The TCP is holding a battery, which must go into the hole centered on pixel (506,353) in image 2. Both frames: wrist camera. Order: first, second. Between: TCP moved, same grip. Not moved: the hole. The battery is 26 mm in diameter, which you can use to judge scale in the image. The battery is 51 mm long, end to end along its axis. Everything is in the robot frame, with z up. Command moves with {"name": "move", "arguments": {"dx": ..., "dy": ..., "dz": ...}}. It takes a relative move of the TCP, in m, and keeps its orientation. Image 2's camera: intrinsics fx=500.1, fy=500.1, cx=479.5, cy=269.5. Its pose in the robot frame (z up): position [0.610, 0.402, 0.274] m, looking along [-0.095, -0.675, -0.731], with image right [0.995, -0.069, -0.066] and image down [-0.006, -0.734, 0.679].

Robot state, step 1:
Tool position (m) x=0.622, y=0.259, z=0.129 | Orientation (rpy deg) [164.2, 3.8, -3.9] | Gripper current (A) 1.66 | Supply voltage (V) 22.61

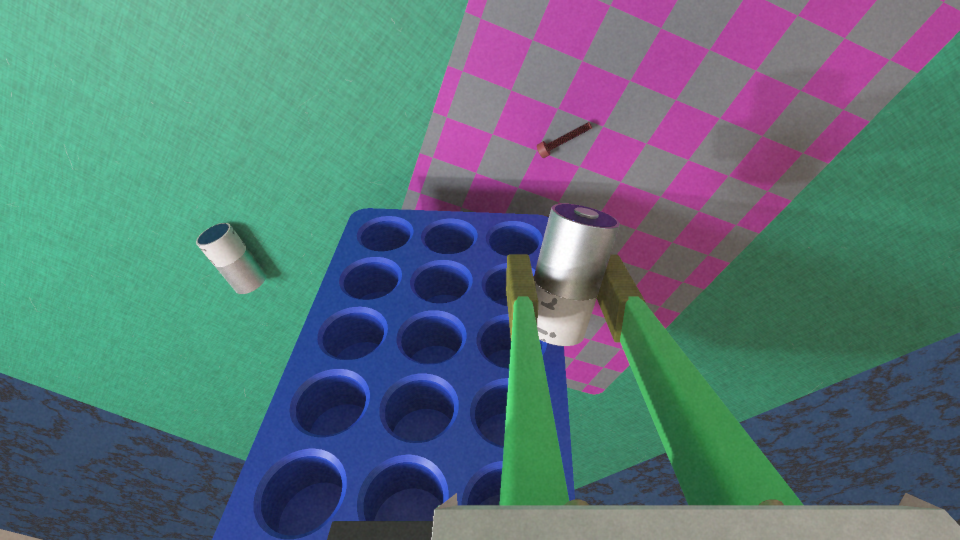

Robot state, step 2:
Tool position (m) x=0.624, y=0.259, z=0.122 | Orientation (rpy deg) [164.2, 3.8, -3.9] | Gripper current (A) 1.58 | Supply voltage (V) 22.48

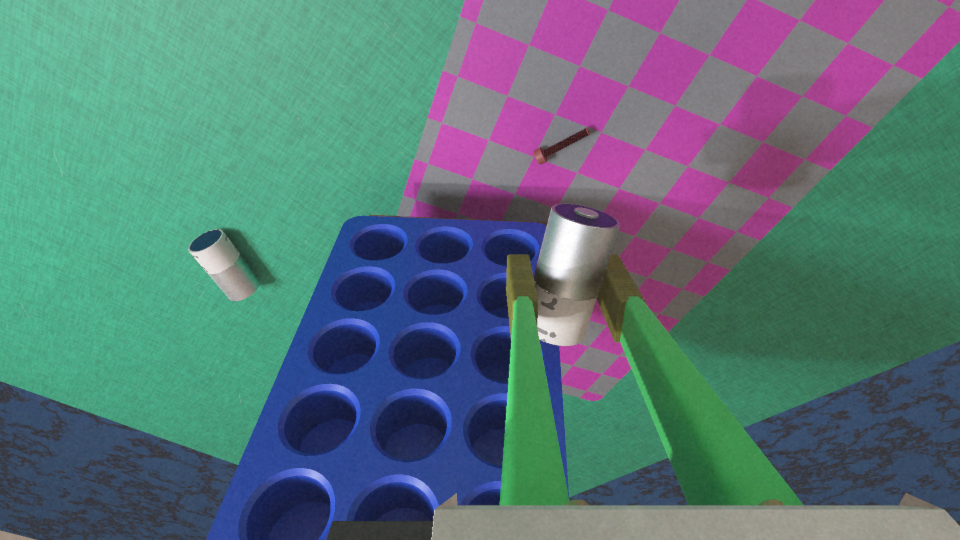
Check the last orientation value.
[164.2, 3.8, -3.9]
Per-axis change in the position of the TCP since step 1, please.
x=0.002, y=0.000, z=-0.007
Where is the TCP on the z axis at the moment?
0.122 m
